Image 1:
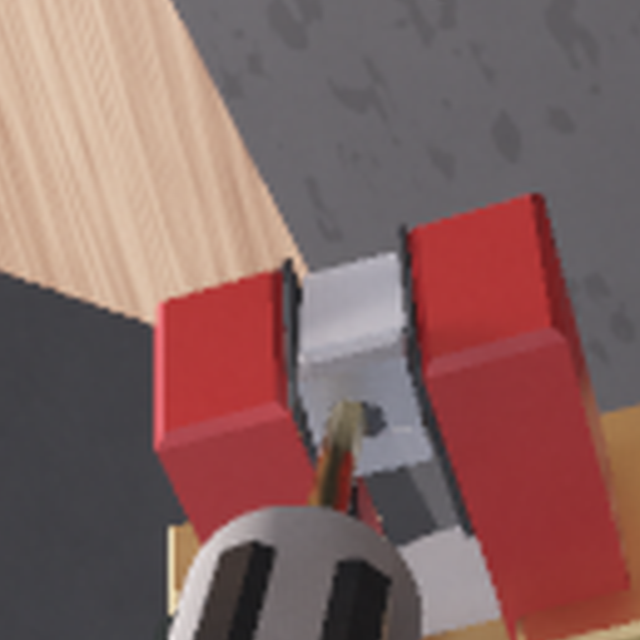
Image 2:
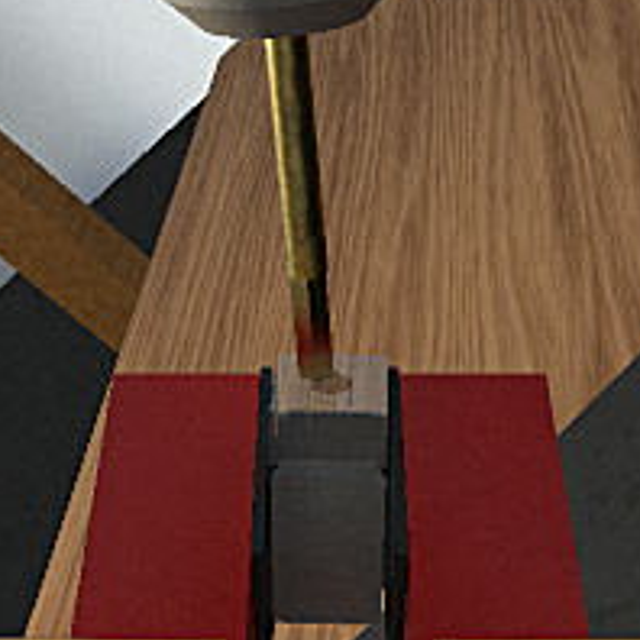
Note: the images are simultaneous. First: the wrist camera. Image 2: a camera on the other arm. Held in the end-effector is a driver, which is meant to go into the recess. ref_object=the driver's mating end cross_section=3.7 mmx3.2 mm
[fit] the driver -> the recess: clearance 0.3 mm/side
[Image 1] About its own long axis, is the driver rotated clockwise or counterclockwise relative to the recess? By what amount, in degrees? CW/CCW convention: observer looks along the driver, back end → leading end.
Can't tell exactly from this view: probably between 22° clockwise and 11° counterclockwise. I'd look again from closer, or from another side.
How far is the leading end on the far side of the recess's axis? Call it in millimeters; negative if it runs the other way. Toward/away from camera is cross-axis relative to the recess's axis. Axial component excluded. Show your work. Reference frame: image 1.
Image 1: leading end at (348, 415), recess at (364, 421)
Image 2: leading end at (317, 373), recess at (330, 382)
Let g be the gap along the axis, d the offset away from image 1's camera, and s the offset to the right in image 1
s ≈ -1.5 mm
In image 1 it looks -0.6 mm out along the axis: 0.47 g + 0.88 d + 0.01 s = -0.6
In image 2 it looks 0.9 mm out along the axis: 0.87 g - 0.47 d - 0.14 s = 0.9
Solving: g = 0.3 mm, d = -0.8 mm
=> -0.8
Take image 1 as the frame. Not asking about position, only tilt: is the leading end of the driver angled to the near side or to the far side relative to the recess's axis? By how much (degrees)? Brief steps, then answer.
Leading end at (348, 415)
30 mm back along its center line: (310, 579)
If it were straight, that would be at (345, 588)
The difference has a component of 7.4 px to the near side
At about 10.26 px/mm, that's 7.4 / 10.26 = 0.7 mm
Its back end leans asin(0.7 / 30) = 1° that way, so its leading end points to the far side
=> 1° to the far side
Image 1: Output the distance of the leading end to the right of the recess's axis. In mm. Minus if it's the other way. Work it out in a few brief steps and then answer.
Leading end at (348, 415), recess at (364, 421)
Gap along the axis ≈ 0.3 mm
Pushed straight in, it lands at (348, 413)
Its miss has a component of 16.3 px left
Scale that way ≈ 10.66 px/mm
Offset = 16.3 / 10.66 = 1.5 mm
=> -1.5
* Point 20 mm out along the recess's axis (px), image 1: (364, 532)
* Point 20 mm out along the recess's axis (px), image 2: (332, 174)
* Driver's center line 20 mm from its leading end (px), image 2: (297, 162)
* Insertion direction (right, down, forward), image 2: [-0.01, 0.88, 0.48]
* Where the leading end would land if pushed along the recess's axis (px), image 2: (317, 376)
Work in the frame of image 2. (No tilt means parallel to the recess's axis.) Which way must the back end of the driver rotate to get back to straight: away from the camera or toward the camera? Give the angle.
Toward the camera, 3°
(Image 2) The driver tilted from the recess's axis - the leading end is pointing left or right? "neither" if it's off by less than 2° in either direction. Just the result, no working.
Right
